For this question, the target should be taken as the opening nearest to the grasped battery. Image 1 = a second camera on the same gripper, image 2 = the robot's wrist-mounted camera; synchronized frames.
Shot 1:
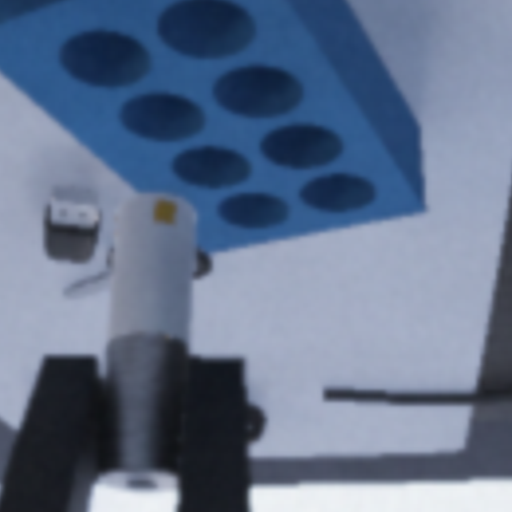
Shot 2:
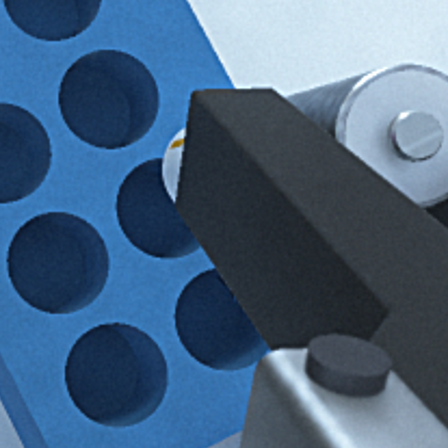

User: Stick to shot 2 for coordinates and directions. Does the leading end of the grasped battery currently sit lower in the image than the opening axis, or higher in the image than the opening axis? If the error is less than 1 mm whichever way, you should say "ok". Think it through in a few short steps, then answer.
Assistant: Tip at x=211, y=169, opening at x=166, y=207
Gap along the axis ≈ 17.8 mm
Pushed straight in, it lands at x=166, y=184
Its miss has a component of 22.9 px toward the top of the picture
Scale that way ≈ 6.31 px/mm
Offset = 22.9 / 6.31 = 3.6 mm
Final answer: higher
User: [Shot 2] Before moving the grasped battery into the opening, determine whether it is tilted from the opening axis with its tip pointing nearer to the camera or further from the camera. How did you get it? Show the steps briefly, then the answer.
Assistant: Tip at x=211, y=169
50 mm back along its center line: x=411, y=136
If it were straight, that would be at x=418, y=104
The difference has a component of 16.8 px nearer to the camera
At about 10.07 px/mm, that's 16.8 / 10.07 = 1.7 mm
Its back end leans asin(1.7 / 50) = 2° that way, so its tip points further from the camera
Final answer: further
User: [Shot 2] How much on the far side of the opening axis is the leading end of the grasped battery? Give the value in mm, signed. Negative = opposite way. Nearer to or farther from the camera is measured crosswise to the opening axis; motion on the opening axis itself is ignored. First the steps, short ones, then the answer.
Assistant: Shot 2: tip at x=211, y=169, opening at x=166, y=207
Shot 1: tip at x=156, y=212, opening at x=162, y=118
Let g be the gap along the axis, d the offset away from shot 2's camera, and s the offset downward in shot 2
s ≈ -3.6 mm
In shot 2 it looks 7.2 mm out along the axis: 0.35 g + 0.93 d + 0.03 s = 7.2
In shot 1 it looks 16.9 mm out along the axis: 0.83 g + 0.21 d - 0.51 s = 16.9
Solving: g = 17.9 mm, d = 1.1 mm
Final answer: 1.1
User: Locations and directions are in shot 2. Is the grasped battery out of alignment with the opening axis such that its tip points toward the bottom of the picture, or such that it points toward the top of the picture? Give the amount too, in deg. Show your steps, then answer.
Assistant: Tip at x=211, y=169
50 mm back along its center line: x=411, y=136
If it were straight, that would be at x=418, y=104
The difference has a component of 28.7 px toward the bottom of the picture
At about 10.34 px/mm, that's 28.7 / 10.34 = 2.8 mm
Its back end leans asin(2.8 / 50) = 3° that way, so its tip points toward the top of the picture
Final answer: up, 3°
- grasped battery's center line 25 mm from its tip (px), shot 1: x=148, y=339
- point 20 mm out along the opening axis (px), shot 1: x=154, y=212
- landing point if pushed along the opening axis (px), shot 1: x=163, y=129
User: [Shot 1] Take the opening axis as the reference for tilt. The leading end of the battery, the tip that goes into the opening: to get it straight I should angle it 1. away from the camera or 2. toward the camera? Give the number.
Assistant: 2
